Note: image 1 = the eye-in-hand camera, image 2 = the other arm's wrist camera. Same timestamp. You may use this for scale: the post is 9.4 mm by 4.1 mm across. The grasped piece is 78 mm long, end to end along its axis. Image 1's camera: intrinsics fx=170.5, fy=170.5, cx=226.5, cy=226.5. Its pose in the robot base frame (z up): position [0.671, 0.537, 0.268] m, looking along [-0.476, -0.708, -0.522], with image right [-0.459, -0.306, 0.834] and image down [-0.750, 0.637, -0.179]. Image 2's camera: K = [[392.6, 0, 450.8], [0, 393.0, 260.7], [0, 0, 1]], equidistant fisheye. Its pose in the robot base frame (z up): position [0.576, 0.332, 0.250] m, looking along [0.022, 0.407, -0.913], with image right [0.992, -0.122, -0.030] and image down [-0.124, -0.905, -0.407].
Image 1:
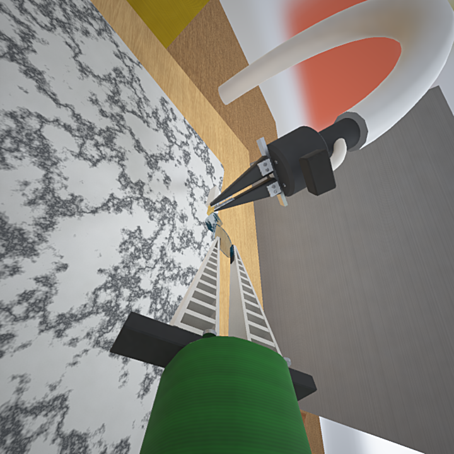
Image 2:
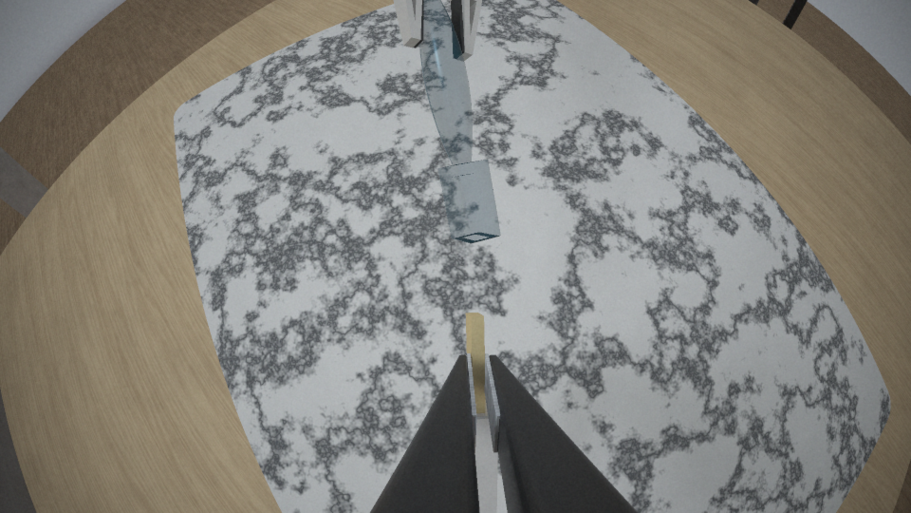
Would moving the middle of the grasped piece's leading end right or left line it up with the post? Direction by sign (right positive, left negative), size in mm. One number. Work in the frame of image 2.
-0.9
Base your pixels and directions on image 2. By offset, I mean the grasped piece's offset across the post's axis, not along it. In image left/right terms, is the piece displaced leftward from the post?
No
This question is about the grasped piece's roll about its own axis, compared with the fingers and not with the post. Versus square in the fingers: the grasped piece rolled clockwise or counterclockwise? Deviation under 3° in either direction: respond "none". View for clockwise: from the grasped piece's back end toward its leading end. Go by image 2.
Clockwise
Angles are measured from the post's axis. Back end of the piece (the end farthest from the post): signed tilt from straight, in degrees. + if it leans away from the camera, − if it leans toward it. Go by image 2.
-13.6°
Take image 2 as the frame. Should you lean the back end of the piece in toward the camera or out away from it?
away
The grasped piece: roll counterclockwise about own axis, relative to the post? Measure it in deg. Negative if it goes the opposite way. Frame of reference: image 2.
12.4
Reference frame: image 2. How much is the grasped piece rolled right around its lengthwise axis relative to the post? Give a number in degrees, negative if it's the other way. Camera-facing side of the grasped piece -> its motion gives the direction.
12.4
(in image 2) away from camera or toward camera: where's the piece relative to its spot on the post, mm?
toward camera, 3.9 mm
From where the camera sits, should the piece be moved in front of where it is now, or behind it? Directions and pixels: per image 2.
behind
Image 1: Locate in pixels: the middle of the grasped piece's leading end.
[211, 218]
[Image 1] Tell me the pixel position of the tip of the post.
[210, 212]
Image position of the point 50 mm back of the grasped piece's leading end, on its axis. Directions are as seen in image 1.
[221, 238]
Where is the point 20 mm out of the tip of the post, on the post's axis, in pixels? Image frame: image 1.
[209, 218]
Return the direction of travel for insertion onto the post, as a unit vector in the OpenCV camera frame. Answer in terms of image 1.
[-0.02, -0.43, 0.90]
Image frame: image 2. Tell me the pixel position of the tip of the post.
[474, 314]
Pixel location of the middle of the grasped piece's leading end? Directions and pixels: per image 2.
[475, 237]
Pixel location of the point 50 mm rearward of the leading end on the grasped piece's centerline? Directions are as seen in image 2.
[445, 76]
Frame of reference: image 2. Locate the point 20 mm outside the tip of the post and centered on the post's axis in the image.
[472, 251]
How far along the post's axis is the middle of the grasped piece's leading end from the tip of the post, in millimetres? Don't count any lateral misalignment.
24.1 mm
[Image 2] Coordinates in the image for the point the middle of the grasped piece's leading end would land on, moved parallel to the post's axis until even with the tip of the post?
[477, 316]
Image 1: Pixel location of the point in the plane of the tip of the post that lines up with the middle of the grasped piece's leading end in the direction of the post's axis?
[212, 211]
